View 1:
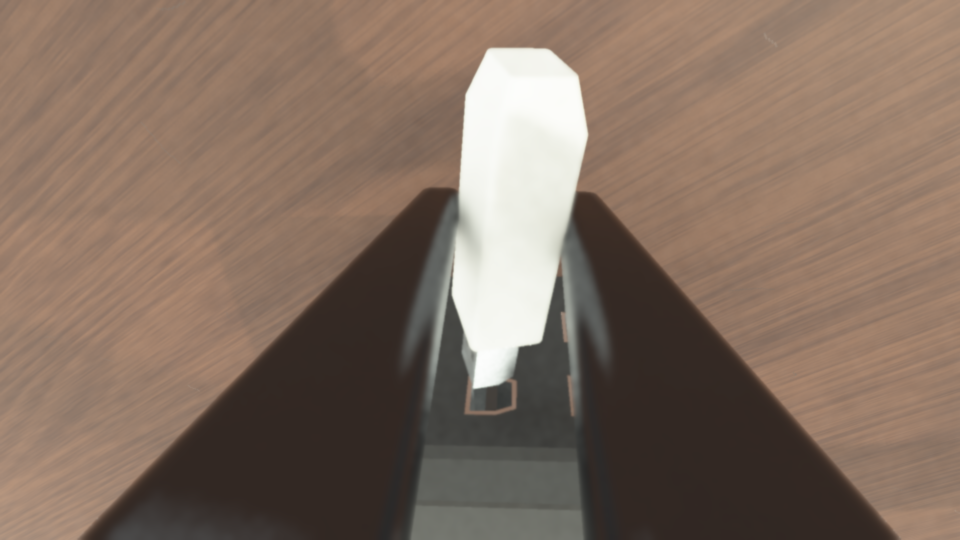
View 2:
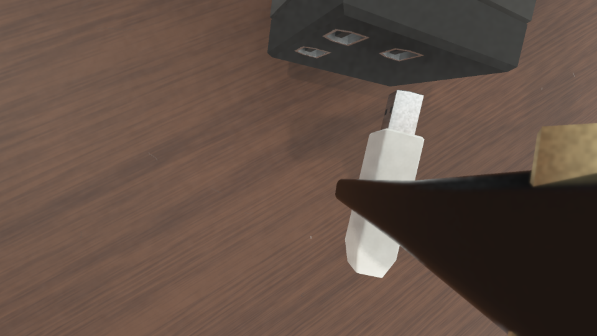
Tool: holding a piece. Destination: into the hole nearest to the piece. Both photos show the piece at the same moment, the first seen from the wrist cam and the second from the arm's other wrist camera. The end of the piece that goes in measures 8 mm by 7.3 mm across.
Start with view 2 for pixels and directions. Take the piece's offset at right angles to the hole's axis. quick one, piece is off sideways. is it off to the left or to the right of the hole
to the right

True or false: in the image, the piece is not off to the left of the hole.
True

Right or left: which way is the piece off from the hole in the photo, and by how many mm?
Right, 4 mm

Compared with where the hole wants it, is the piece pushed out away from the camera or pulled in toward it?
Pulled in

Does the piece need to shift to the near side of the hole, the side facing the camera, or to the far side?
far

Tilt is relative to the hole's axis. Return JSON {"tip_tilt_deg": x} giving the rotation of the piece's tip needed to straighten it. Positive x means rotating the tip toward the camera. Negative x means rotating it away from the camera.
{"tip_tilt_deg": 9}

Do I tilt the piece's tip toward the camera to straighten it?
Yes.

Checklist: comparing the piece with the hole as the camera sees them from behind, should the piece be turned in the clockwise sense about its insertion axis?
Yes

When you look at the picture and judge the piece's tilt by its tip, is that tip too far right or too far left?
The tip is too far right.

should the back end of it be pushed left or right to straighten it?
right

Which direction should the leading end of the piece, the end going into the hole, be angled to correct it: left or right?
left
